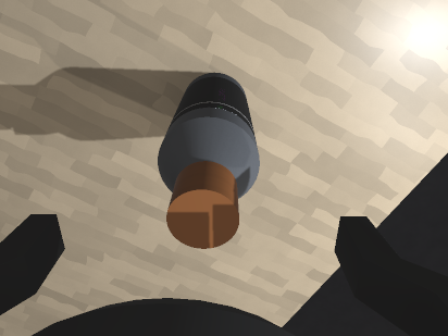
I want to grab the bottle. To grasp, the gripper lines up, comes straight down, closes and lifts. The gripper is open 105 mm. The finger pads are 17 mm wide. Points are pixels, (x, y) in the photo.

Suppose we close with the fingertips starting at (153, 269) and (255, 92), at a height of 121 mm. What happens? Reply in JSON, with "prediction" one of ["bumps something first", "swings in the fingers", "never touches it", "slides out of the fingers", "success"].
{"prediction": "success"}
